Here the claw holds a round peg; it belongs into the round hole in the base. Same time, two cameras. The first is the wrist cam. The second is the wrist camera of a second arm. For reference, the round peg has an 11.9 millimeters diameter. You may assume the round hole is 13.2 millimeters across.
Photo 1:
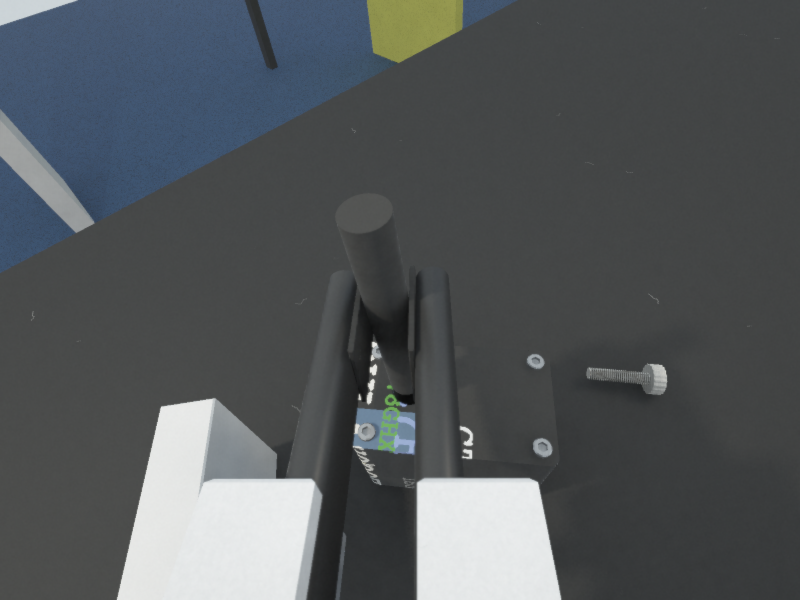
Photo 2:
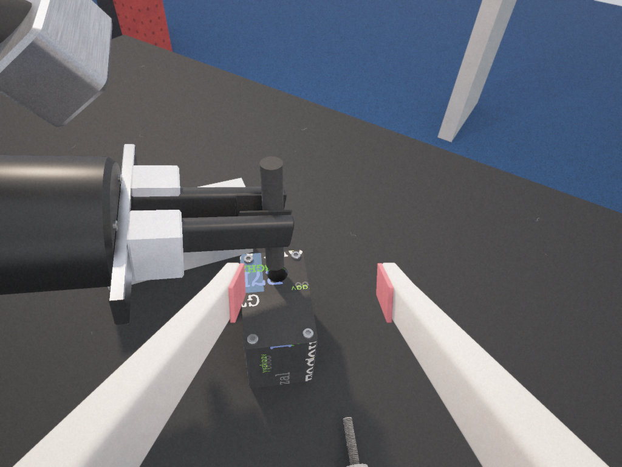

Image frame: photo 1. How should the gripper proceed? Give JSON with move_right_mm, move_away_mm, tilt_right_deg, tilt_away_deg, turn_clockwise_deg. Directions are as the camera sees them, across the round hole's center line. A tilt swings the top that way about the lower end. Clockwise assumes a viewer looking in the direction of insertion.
{"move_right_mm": 0.8, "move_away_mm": 1.2, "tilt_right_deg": 2, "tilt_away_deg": 0, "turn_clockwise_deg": 0}

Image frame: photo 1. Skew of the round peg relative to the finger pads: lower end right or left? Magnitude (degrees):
right, 2 degrees
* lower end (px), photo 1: (406,379)
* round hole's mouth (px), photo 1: (410,387)
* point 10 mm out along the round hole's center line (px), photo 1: (408,375)
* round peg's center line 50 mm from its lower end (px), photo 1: (384,294)
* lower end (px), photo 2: (275,263)
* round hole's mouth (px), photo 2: (277,273)
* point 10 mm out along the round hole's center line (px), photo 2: (277,264)
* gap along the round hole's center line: 10 mm
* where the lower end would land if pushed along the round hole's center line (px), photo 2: (275,273)
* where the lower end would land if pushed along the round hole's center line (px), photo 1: (408,390)

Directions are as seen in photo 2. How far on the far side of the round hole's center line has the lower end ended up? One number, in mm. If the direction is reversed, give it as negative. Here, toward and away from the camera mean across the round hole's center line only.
0

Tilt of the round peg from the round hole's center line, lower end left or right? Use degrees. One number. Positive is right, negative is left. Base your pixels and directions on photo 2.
1
